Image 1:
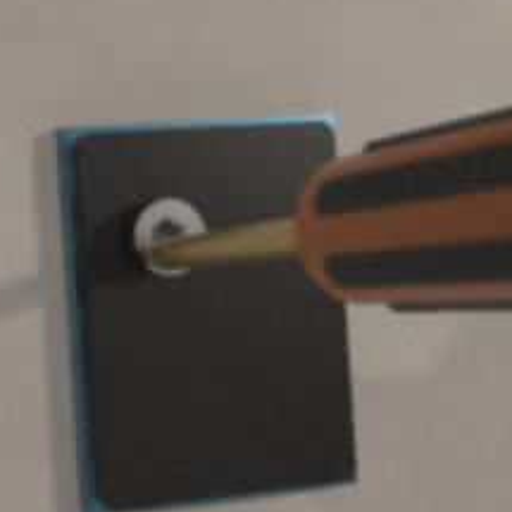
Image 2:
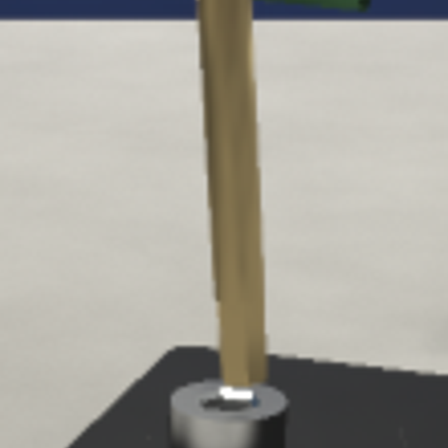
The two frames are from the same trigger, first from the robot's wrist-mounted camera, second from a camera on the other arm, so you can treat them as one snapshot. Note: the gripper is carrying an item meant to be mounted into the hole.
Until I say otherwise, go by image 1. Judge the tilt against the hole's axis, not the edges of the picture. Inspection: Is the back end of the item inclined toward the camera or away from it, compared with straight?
The back end is inclined 3.5° toward the camera.

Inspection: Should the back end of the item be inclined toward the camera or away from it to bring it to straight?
The back end should be inclined 3.5° away from the camera.

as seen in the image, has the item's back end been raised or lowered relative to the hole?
it's been raised.

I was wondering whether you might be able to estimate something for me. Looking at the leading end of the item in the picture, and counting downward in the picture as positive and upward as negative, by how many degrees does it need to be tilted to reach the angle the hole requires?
-3.3°

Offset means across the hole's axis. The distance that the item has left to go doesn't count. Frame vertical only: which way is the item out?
Toward the bottom

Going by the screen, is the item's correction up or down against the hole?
The correction is up on the screen.

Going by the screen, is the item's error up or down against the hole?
The error is down on the screen.

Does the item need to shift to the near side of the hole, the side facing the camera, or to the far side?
far
